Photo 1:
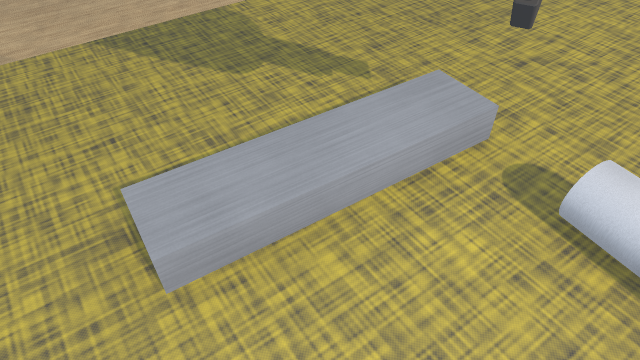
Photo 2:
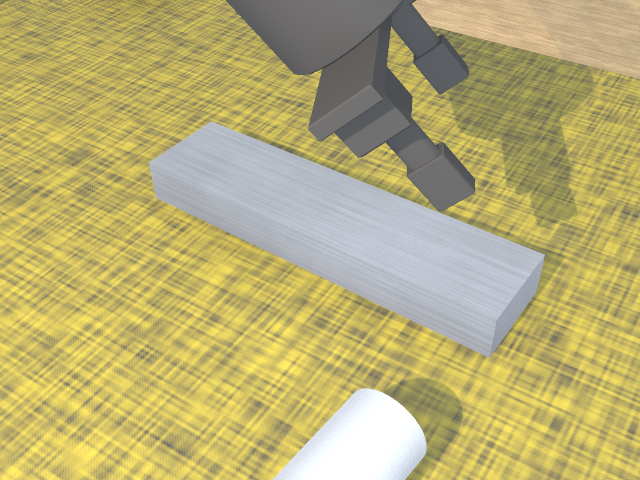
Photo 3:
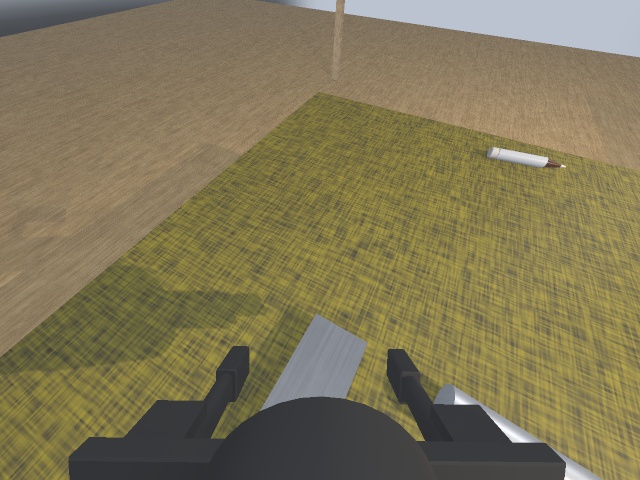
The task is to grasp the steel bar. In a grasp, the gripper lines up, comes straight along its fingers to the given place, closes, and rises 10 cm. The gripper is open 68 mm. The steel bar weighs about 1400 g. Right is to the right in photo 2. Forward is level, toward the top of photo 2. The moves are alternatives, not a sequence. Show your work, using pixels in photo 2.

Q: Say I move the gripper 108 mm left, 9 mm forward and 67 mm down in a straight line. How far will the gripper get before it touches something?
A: Path of the gripper's tip: (455, 132) to (188, 256)
Height above the table: 79 mm to 12 mm
After 102 mm, a finger hits the steel bar at (240, 191).
Answer: About 102 mm

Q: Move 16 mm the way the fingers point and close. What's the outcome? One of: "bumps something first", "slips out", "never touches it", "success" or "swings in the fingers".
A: Open fingertips: (483, 218) and (476, 114)
Their height above the table: 67 mm
Way in: clear.
Between the pads: nothing. They close 54 mm short of it.
Answer: never touches it

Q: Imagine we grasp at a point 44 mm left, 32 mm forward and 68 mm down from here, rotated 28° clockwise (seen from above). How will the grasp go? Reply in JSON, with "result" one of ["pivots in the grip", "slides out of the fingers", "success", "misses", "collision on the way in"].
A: Open fingertips: (291, 265) and (374, 186)
Their height above the table: 10 mm
Way in: clear.
The fingers overlap it by 19 mm from their tips.
Width at the pads: 44 mm
Once gripped, the pads press on it head-on.
Weight: about 1400 g
Center of mass: (331, 223)
The pads can hold that.
Answer: {"result": "success"}

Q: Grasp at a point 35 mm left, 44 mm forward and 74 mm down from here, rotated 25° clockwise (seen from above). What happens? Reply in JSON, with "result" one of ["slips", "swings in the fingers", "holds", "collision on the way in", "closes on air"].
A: Open fingertips: (315, 257) and (387, 179)
Their height above the table: 5 mm
Way in: a finger hits the steel bar at (267, 216).
Answer: {"result": "collision on the way in"}

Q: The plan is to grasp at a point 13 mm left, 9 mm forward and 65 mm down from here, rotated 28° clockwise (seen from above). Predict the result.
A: Open fingertips: (365, 296) and (444, 209)
Their height above the table: 14 mm
Way in: clear.
The fingers overlap it by 15 mm from their tips.
Width at the pads: 44 mm
Once gripped, the pads press on it head-on.
Weight: about 1400 g
Center of mass: (331, 223)
That's more twist than the pads can resist.
Answer: It swings in the fingers, since they grip too far from its center of mass.

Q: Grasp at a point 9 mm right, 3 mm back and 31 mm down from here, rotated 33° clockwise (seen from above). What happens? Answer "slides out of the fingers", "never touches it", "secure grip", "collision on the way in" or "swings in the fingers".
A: Open fingertips: (422, 248) and (514, 164)
Their height above the table: 48 mm
Way in: clear.
Between the pads: nothing. They close 30 mm short of it.
Answer: never touches it
